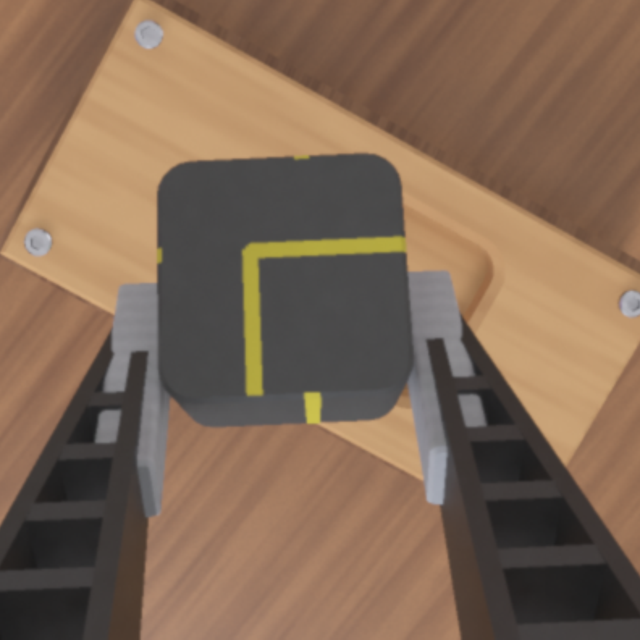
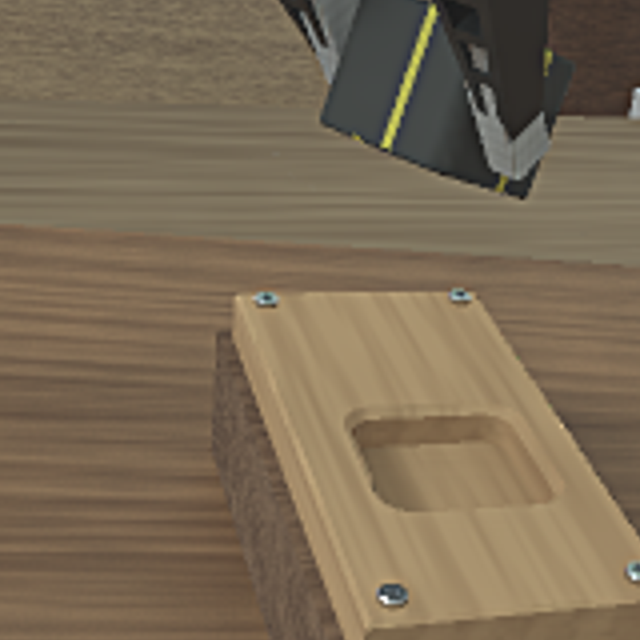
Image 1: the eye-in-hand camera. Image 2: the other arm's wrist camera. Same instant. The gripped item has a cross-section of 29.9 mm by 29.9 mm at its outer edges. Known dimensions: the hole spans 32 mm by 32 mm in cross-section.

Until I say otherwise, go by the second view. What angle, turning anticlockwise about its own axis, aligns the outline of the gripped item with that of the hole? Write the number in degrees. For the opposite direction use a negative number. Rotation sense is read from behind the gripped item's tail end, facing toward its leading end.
-31

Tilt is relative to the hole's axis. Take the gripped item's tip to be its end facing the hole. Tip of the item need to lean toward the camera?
No

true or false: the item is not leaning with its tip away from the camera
true

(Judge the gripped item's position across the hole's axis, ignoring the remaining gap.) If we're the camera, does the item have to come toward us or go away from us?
toward us

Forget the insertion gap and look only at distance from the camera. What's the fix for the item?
Move it toward the camera.
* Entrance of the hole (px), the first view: (388, 294)
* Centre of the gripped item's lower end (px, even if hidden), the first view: (287, 317)
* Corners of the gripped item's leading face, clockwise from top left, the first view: (184, 224), (383, 215), (396, 415), (187, 424)
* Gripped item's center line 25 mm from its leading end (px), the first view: (282, 273)
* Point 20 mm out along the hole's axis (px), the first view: (401, 311)
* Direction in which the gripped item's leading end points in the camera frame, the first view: [0.02, 0.27, 0.96]
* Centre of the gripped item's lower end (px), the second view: (423, 162)
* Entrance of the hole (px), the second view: (452, 453)
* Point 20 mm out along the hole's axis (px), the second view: (467, 358)
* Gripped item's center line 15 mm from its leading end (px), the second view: (453, 79)
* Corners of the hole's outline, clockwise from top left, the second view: (346, 412), (506, 405), (563, 496), (391, 508)
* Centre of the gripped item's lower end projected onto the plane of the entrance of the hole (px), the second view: (393, 402)
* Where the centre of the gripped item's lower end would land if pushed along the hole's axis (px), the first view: (284, 274)

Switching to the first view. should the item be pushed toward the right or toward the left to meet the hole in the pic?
toward the right

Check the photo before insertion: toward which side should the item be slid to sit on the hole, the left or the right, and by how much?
The right, 19 mm

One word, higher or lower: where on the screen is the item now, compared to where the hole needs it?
higher

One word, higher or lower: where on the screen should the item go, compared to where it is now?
lower

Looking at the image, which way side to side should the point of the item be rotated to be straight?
Left
